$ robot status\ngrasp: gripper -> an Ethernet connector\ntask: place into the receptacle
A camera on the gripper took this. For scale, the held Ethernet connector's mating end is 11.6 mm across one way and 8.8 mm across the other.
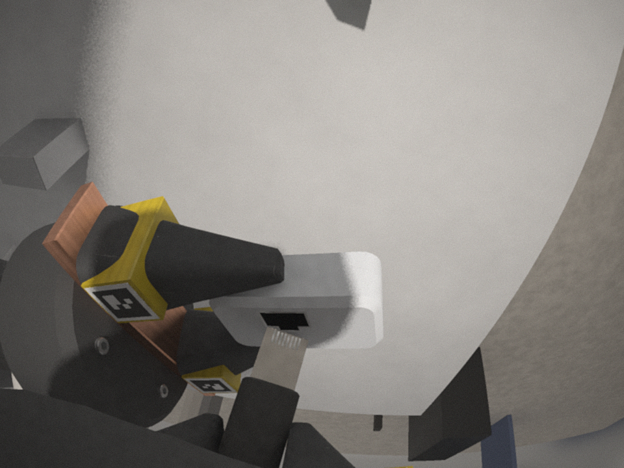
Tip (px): (286, 336)
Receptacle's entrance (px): (284, 319)
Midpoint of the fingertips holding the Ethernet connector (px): (256, 431)
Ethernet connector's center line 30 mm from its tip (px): (253, 441)
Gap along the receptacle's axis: 3.1 mm
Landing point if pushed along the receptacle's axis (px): (287, 326)
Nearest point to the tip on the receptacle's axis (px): (282, 329)

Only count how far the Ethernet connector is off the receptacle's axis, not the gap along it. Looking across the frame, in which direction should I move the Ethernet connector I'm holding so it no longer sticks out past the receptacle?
To the left.

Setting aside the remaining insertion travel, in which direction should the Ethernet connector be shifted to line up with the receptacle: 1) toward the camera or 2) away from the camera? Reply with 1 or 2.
1

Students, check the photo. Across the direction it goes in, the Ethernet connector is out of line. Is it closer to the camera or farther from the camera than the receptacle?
Farther

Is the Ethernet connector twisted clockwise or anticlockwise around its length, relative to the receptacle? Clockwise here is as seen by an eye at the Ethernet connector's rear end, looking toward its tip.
Clockwise

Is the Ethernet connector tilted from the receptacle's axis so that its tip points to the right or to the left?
Right

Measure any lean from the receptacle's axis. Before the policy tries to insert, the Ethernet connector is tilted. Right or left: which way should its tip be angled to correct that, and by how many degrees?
Left, 7 degrees

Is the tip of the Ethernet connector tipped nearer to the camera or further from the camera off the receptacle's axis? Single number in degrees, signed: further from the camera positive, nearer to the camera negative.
-7

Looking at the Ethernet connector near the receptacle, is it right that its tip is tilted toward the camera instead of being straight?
Yes
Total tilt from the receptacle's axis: 10°
